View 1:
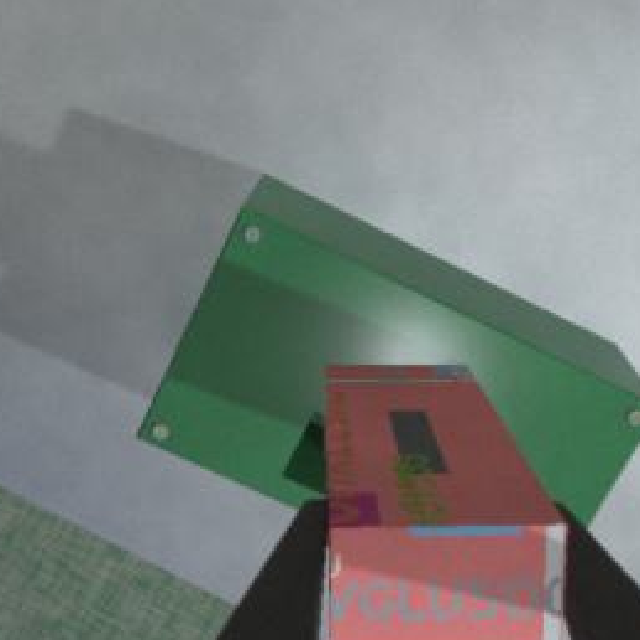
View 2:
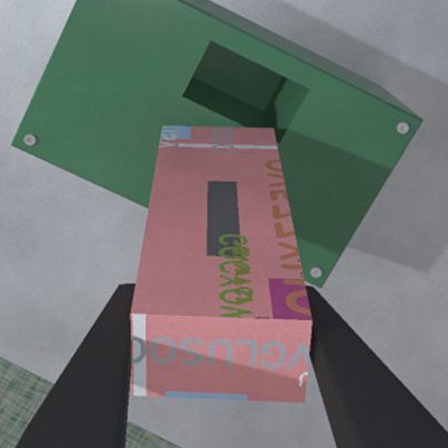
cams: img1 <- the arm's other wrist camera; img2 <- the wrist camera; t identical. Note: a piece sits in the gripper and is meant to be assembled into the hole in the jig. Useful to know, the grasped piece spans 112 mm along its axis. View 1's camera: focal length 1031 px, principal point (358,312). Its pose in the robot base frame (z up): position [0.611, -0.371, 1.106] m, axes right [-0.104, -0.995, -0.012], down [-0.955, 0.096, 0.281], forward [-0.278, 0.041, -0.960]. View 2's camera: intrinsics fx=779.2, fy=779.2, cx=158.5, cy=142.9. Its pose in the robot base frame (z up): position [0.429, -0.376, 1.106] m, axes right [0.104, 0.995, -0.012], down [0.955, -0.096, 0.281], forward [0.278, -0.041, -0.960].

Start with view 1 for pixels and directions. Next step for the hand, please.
Tilt the piece's tail end 3 degrees to the left and 6 degrees further from the camera, pivoting on its tip. Twist it 26 degrees clockwise, as seen from its tail end. Shift the piece 10.1 mm to the left and 21.4 mm further from the camera. Then guide it straight in.
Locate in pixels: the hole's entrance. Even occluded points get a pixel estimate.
(359,471)
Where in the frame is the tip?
(395,403)
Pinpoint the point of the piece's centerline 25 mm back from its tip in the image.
(403,431)
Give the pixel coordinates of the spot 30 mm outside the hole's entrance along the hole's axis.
(358,523)
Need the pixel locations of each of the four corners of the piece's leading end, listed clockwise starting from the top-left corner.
(324,365), (467,364), (465,441), (325,443)
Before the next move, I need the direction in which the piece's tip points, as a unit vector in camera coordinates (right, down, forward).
[-0.04, -0.18, 0.98]
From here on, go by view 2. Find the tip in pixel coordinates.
(216,155)
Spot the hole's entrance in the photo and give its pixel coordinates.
(245,92)
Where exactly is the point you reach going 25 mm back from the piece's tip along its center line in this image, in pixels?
(217,186)
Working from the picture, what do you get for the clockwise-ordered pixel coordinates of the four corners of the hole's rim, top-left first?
(210,40), (309,89), (279,143), (182,96)
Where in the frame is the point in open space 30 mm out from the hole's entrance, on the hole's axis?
(255,114)
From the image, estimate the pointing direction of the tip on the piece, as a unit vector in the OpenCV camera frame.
[0.06, -0.38, 0.92]
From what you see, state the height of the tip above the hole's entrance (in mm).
3.6
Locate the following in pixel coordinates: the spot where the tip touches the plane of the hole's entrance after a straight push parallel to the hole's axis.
(216,152)
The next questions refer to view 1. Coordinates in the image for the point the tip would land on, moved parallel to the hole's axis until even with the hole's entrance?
(395,398)
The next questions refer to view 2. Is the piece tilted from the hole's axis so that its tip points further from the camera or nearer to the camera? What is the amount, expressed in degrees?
5 degrees nearer
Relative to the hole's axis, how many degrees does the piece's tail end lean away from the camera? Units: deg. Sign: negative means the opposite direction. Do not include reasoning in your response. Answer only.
5
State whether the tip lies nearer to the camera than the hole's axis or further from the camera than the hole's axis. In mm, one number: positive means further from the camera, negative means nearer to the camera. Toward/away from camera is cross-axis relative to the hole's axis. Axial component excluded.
17.7
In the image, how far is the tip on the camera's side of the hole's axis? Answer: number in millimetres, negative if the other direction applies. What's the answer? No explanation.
-17.7
